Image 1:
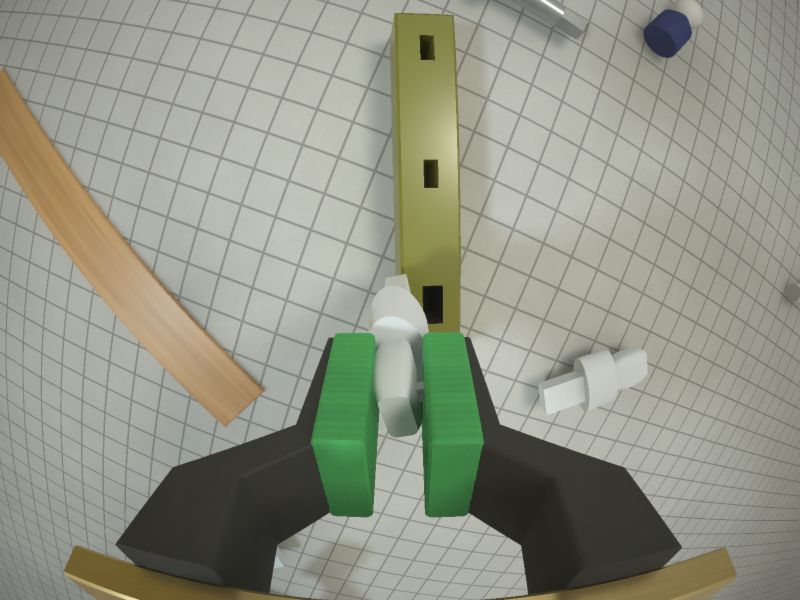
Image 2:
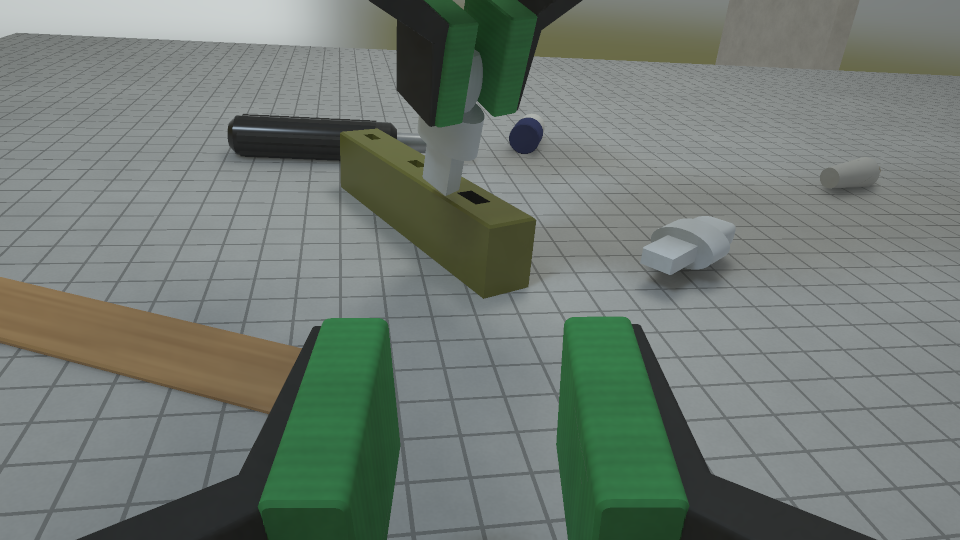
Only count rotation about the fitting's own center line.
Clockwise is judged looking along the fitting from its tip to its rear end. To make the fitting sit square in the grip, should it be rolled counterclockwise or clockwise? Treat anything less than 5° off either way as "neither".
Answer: counterclockwise
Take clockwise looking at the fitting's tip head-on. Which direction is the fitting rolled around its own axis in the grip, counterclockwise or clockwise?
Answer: clockwise
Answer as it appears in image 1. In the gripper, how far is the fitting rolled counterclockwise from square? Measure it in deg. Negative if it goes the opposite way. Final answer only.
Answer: 12.2
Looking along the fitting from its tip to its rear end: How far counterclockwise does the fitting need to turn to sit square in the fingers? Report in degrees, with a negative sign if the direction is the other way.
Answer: 12.2
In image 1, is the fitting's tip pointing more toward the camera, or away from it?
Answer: away
